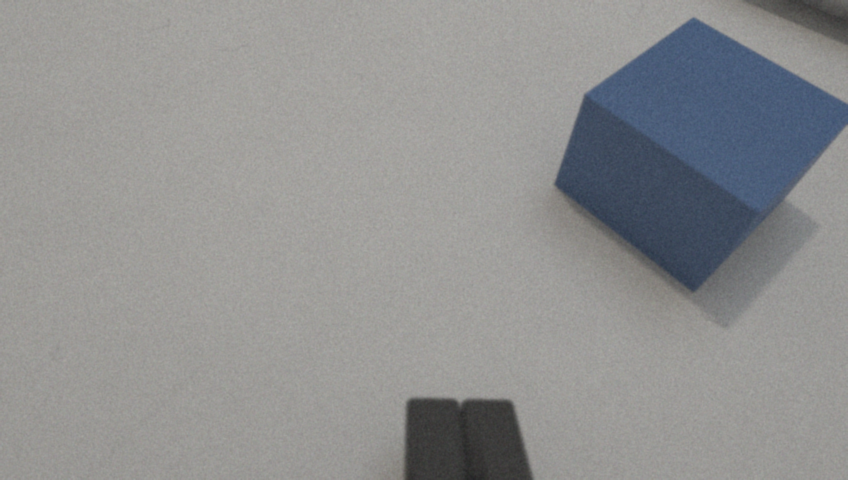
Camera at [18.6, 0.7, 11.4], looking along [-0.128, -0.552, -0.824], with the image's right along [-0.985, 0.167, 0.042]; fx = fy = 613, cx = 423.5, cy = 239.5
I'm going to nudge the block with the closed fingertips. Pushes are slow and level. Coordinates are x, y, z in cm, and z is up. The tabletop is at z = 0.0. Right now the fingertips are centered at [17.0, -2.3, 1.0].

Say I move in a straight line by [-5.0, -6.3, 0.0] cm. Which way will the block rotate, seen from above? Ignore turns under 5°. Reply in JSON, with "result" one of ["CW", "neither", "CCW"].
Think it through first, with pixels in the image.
The push goes from [458, 427] to [611, 133].
In the image, it goes mostly up.
The center of mass is at [693, 150]. Projected to the push's height, it's at [685, 164].
The push's line passes left of the center of mass.
Pushing up, left of the center of mass, turns it clockwise.
Answer: {"result": "CW"}
